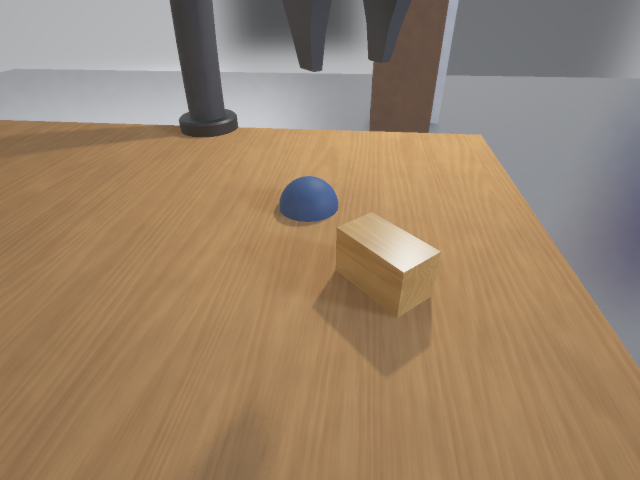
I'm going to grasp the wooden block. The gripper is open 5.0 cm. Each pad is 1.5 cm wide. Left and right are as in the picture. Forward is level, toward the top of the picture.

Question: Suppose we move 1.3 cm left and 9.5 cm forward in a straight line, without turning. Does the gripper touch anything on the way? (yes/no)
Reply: no
